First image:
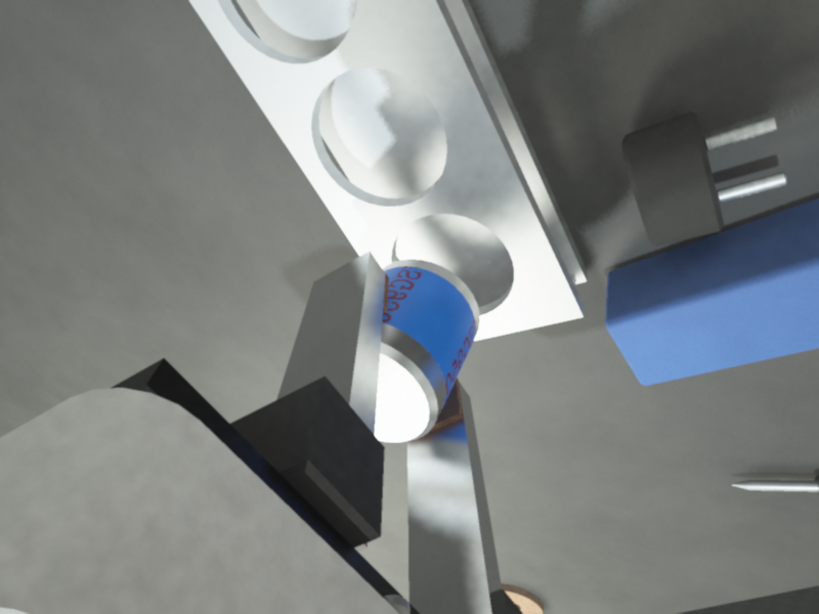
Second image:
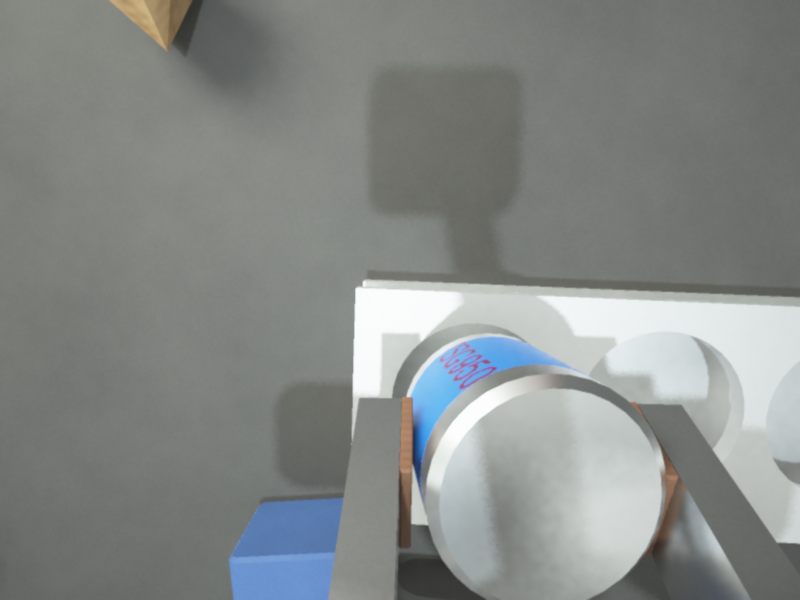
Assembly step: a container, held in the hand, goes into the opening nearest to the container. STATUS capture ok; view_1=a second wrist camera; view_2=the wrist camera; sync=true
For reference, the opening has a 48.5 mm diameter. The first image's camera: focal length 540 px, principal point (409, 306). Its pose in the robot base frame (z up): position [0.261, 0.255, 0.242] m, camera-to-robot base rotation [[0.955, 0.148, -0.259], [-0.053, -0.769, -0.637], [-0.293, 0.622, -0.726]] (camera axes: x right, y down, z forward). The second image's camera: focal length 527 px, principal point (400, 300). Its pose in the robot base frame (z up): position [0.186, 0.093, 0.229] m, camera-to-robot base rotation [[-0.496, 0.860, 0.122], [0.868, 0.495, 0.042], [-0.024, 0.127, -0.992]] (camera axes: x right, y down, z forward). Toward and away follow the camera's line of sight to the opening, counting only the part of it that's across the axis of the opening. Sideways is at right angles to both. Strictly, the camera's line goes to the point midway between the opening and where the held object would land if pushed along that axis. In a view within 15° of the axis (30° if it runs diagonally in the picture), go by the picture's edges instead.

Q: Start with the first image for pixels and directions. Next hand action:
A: Swing the container's tail end 6° to the right and 2° further from the camera, pivoting on its leading end. Move the container 3.3 mm to the right and 3.3 mm nearer to the camera. Then slide it straight in.
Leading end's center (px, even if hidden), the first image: (425, 306)
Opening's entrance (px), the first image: (451, 269)
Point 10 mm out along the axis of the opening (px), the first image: (444, 285)
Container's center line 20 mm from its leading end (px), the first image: (404, 340)
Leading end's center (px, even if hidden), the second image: (484, 413)
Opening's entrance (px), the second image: (473, 403)
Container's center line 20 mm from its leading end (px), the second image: (506, 441)
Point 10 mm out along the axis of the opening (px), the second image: (477, 415)
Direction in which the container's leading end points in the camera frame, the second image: [-0.08, -0.09, 0.99]
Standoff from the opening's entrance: 21.4 mm
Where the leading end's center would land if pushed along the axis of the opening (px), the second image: (474, 388)
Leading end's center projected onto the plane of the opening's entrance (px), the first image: (440, 272)

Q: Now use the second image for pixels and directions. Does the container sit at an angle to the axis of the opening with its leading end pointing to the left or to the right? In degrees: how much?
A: 6° left

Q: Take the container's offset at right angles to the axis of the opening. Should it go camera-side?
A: No.

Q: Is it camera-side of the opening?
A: Yes.
